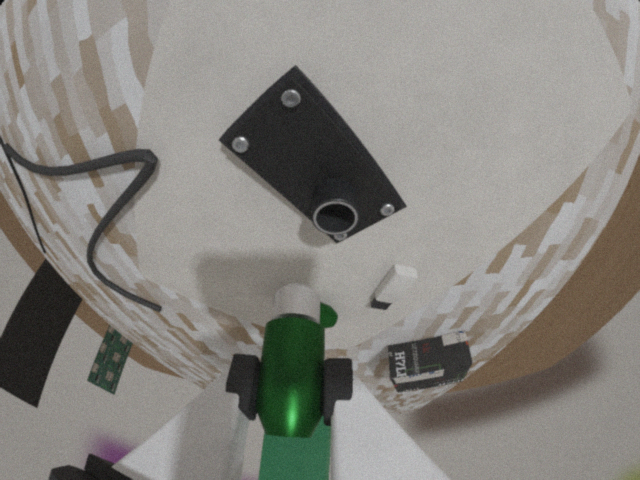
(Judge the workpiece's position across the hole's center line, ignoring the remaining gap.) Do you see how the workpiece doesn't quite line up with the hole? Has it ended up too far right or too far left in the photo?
It's ended up too far left.

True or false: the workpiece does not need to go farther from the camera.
True

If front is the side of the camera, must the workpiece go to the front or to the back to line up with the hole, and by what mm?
To the front, 6.4 mm.
